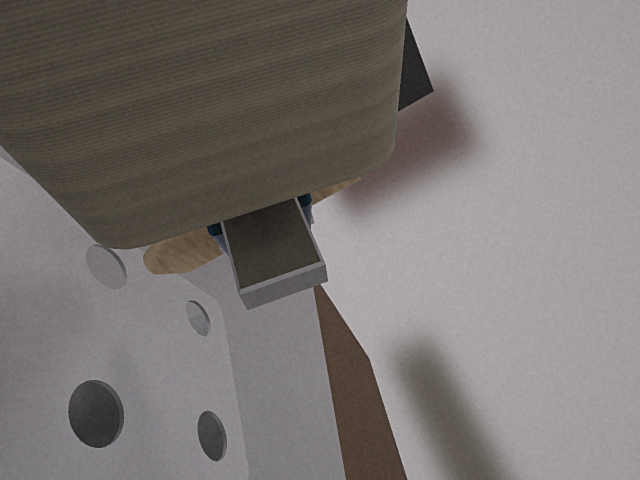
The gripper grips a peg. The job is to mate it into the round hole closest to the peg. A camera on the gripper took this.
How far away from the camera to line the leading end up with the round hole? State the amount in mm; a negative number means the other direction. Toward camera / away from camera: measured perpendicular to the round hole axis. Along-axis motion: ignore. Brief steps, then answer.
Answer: Leading end at (152,263), round hole at (107,266)
Gap along the axis ≈ 21.3 mm
Pushed straight in, it lands at (106,289)
Its miss has a component of 14.1 px towards the camera
Scale that way ≈ 1.64 px/mm
Offset = 14.1 / 1.64 = 8.6 mm
Final answer: 8.6
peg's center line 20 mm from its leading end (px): (196,238)
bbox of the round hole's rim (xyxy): [85, 244, 127, 289]
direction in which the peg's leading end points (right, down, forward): [-0.88, 0.46, 0.13]
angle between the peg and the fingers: 73 deg
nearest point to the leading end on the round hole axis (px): (151,241)
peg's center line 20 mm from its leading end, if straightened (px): (196,238)
